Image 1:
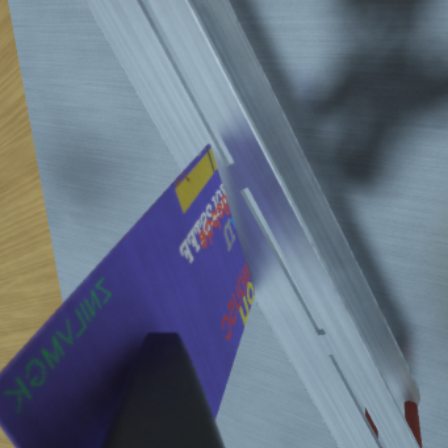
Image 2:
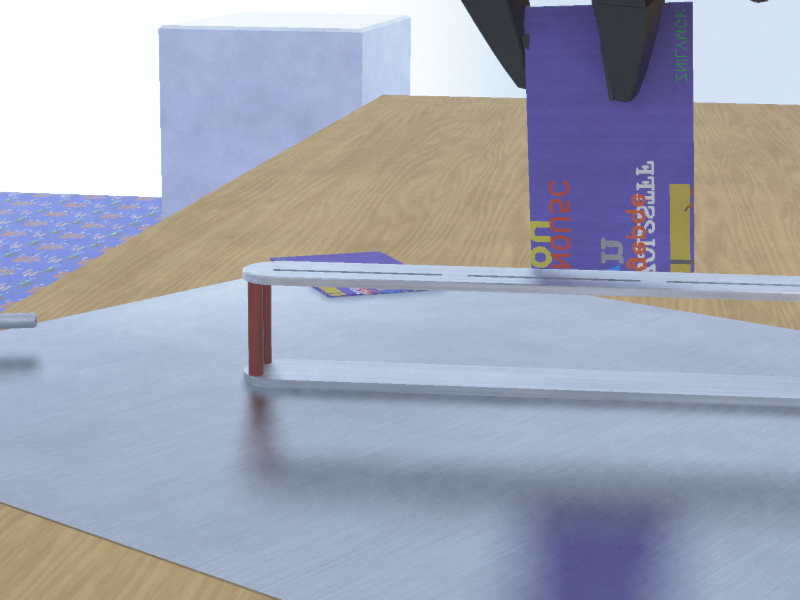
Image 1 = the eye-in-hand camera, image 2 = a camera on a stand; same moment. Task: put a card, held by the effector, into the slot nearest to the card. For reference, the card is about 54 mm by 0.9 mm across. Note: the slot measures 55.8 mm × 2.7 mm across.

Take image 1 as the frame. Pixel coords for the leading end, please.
(233, 224)
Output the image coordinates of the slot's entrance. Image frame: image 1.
(284, 265)
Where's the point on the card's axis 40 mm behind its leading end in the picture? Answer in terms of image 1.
(191, 309)
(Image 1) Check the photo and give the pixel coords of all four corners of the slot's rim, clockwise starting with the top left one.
(239, 190), (247, 187), (326, 334), (318, 335)
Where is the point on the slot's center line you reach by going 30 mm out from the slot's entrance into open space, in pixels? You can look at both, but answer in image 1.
(263, 328)
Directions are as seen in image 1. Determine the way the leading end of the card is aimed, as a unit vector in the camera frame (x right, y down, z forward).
[0.39, -0.48, 0.78]
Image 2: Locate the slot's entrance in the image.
(553, 278)
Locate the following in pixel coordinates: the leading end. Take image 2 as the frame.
(611, 270)
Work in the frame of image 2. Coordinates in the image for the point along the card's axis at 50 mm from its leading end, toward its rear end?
(608, 118)
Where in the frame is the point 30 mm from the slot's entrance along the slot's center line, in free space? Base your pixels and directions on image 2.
(556, 186)
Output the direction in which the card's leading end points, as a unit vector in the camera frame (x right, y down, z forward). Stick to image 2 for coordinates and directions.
[0.05, 0.97, 0.23]
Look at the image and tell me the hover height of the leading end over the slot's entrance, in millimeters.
1.6 mm
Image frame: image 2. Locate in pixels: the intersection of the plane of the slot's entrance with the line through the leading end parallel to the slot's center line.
(611, 275)
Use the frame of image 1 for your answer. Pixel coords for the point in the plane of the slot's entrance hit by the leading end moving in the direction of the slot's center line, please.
(234, 222)
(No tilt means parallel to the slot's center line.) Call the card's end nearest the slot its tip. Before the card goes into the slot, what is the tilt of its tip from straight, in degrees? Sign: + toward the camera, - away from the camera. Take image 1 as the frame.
+2°
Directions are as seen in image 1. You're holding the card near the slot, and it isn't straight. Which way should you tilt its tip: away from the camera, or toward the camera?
away
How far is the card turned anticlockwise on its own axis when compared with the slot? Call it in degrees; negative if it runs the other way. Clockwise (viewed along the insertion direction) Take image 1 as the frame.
-14
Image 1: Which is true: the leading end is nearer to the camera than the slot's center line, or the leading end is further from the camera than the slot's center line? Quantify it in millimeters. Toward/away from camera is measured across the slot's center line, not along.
Nearer, 6.8 mm
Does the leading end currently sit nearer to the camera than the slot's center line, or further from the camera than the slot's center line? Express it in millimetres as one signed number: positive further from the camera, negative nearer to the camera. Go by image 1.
-6.8
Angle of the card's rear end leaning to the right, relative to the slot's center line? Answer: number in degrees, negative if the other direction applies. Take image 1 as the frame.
3
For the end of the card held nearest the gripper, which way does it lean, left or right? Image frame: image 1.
right
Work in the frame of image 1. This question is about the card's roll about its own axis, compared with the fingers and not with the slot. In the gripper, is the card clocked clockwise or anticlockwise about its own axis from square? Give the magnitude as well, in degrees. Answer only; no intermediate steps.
Anticlockwise, 19°
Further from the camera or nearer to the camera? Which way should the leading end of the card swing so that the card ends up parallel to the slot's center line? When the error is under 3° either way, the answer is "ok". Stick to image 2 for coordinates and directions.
ok
